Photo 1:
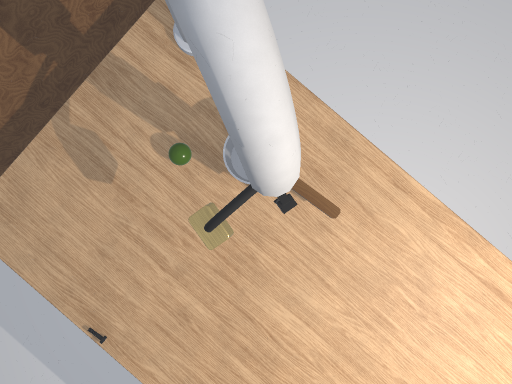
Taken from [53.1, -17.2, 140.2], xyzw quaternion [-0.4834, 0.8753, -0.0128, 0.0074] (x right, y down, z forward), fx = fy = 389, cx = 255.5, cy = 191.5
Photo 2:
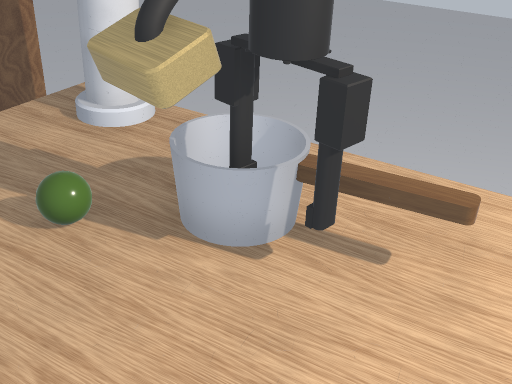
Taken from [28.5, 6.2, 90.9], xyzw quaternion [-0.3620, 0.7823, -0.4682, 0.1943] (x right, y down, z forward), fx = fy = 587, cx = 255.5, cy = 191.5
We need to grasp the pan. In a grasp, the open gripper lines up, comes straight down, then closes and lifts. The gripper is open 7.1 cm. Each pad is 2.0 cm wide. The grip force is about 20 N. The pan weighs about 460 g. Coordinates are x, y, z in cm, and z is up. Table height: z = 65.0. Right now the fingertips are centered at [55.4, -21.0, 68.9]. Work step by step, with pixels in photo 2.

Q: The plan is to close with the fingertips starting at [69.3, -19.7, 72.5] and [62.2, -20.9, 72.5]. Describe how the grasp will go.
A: Open fingertips: [160, 105] and [221, 128]
Their height above the table: 7.5 cm
Way in: clear.
Between the pads: nothing. They close 0.6 cm short of it.
Answer: The fingers miss it, and close on air.
